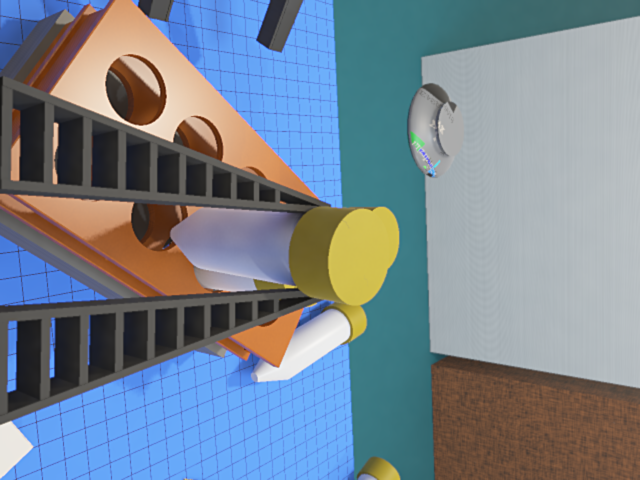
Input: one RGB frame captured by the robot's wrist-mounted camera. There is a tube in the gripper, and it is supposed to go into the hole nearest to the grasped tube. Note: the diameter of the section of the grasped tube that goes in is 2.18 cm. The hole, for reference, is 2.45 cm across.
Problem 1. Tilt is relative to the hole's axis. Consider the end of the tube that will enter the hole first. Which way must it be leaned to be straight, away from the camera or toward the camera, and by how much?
Toward the camera, 2.3°
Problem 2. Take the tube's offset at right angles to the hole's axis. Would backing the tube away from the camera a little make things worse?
Yes
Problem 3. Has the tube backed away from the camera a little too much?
Yes
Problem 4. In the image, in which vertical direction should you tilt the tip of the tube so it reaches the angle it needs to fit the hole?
Down
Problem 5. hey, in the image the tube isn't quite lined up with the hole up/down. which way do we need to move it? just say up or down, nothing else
up
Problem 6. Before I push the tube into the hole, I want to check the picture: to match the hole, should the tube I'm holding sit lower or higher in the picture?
higher
